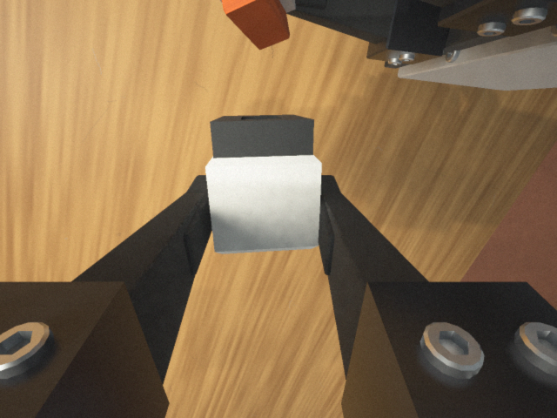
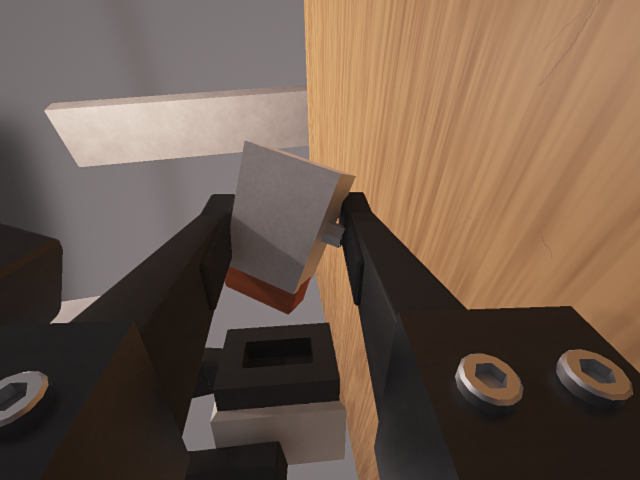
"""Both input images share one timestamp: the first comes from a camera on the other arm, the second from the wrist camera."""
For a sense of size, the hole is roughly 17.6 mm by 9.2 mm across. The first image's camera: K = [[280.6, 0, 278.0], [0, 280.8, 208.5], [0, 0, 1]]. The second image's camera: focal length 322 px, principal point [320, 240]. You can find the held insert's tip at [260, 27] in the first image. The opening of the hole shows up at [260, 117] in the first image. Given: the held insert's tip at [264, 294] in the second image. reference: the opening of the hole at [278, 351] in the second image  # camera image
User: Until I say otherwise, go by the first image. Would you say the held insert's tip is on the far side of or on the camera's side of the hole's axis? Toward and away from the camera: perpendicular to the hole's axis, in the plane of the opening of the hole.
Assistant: camera's side
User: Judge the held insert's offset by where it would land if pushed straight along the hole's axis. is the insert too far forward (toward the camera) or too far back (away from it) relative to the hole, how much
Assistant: too far forward, 2 mm
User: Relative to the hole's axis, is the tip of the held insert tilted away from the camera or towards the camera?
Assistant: towards
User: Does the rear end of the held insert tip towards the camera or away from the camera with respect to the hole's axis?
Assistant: away
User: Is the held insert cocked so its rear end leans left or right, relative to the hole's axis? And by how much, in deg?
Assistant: 8° left
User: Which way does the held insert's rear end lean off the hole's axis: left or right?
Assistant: left
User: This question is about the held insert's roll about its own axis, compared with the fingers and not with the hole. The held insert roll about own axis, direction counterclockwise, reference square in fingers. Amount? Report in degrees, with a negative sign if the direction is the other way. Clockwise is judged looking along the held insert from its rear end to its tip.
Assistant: -20
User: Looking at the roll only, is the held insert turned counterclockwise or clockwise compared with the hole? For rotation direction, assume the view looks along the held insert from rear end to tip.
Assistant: clockwise
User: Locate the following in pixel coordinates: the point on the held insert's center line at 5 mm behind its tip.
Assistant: [256, 3]
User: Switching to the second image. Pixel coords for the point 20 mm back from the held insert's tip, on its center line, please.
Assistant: [288, 212]
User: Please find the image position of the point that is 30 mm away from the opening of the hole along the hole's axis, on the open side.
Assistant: [270, 246]
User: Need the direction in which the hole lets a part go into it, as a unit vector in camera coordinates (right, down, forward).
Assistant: [0.01, 0.91, 0.42]
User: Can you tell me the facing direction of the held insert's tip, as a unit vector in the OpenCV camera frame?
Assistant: [-0.31, 0.92, 0.25]
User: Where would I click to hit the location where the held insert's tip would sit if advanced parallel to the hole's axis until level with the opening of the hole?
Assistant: [269, 354]
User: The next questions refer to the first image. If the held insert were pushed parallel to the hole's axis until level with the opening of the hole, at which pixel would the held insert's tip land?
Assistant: [263, 117]
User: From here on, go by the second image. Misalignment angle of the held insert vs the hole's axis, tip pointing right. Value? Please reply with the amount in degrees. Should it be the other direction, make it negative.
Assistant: -20
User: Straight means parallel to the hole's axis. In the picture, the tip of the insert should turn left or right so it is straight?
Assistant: right
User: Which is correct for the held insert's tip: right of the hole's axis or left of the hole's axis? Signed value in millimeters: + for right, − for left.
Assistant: -2
